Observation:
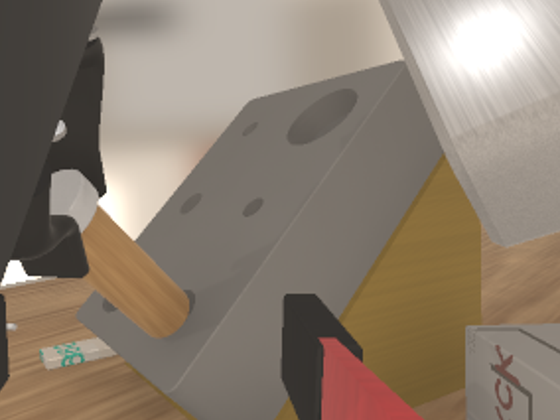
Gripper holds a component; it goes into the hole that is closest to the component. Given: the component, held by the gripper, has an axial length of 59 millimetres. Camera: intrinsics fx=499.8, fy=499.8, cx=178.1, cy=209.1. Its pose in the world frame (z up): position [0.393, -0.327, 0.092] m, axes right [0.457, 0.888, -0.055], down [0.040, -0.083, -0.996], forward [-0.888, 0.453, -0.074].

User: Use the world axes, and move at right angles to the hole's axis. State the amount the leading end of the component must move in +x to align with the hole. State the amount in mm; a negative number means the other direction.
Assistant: -5.1
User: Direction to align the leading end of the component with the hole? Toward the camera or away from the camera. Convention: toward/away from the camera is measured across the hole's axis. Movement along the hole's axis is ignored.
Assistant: away
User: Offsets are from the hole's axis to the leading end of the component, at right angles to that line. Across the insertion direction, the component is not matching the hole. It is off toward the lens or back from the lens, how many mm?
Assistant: Toward the lens, 5.5 mm.
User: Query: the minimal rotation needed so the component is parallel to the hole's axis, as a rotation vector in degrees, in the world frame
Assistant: [-1, -13, -12]
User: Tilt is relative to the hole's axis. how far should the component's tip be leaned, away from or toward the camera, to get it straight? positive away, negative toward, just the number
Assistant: -17.5°
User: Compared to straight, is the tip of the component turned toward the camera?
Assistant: No
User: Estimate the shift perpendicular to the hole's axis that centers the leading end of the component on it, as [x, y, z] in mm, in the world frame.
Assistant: [-5.1, 2.1, 2.0]
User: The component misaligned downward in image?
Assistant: Yes
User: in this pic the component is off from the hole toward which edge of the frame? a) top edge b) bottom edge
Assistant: b
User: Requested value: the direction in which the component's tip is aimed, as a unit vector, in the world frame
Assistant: [-0.30, 0.67, -0.68]
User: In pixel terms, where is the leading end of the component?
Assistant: (165, 312)
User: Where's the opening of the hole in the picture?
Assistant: (174, 311)
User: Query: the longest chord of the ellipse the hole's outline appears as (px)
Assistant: 55
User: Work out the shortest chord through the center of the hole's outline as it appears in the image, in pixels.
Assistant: 27
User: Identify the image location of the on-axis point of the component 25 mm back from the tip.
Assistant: (122, 272)
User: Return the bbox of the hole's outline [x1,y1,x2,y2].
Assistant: [154, 289, 195, 334]
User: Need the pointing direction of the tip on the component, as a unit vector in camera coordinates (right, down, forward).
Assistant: [0.50, 0.60, 0.62]
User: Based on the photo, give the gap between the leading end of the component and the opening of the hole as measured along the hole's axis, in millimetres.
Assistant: 5.4
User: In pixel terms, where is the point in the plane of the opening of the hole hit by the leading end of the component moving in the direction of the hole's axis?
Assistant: (176, 322)
